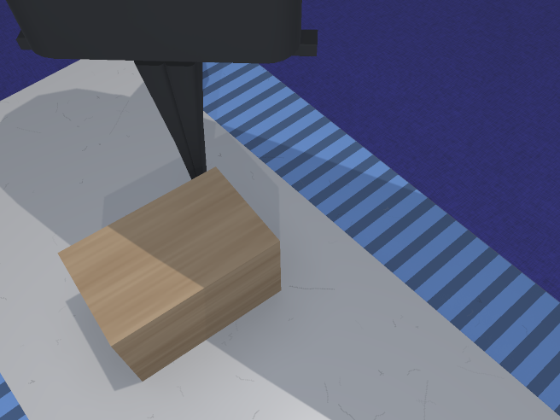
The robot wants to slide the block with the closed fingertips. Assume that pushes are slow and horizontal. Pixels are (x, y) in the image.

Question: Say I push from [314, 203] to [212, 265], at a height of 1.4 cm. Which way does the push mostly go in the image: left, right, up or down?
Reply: left

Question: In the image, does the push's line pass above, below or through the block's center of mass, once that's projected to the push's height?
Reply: Through it

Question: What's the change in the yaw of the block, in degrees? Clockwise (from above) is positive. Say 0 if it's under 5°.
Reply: 0
